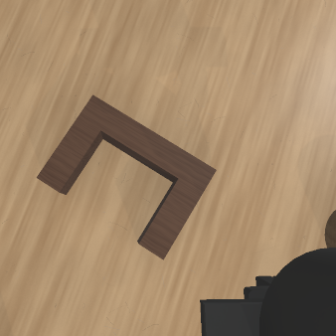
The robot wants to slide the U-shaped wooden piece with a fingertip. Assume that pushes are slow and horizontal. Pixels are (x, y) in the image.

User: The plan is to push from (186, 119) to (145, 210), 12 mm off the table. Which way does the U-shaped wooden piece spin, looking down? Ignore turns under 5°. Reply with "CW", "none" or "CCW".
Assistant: CW
